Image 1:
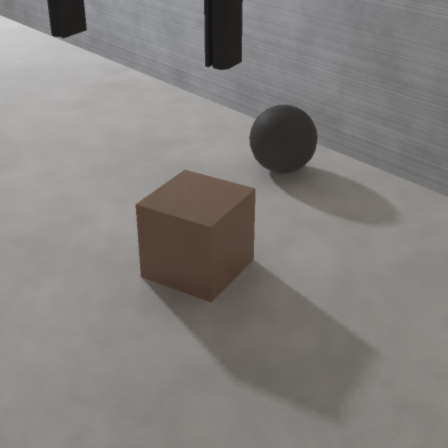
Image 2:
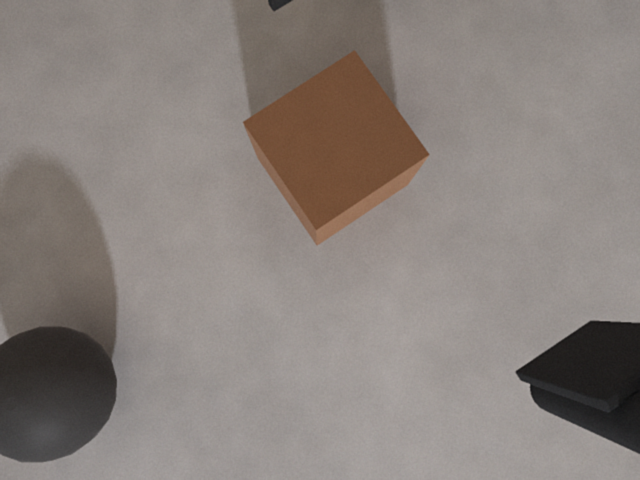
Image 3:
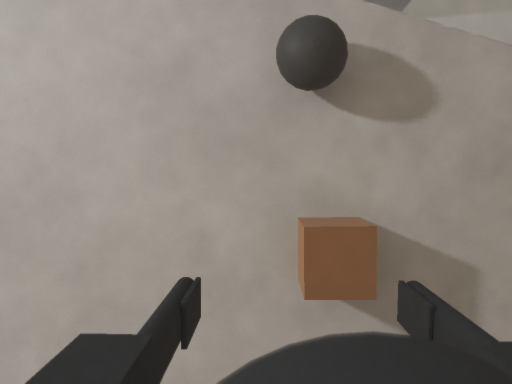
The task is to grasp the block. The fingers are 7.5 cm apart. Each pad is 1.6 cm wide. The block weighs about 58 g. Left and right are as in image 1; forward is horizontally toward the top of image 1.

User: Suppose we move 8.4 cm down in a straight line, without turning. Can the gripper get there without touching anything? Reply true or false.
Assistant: false
